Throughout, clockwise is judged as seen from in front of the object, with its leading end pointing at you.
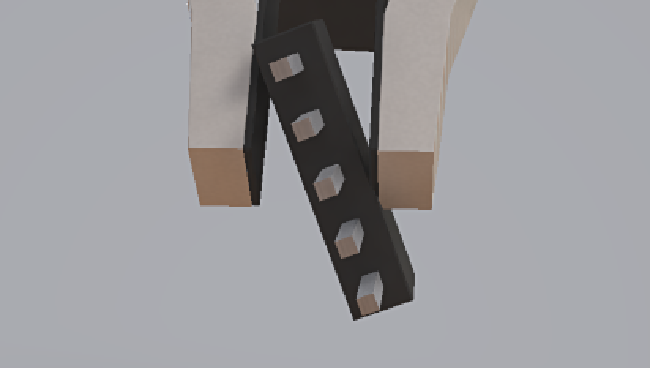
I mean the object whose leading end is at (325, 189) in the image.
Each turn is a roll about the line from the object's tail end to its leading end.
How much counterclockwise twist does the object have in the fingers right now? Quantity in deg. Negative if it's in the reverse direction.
+20.7
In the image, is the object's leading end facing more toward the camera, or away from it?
Toward
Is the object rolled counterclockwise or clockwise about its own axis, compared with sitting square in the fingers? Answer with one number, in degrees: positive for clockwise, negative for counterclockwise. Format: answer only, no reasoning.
-20.7
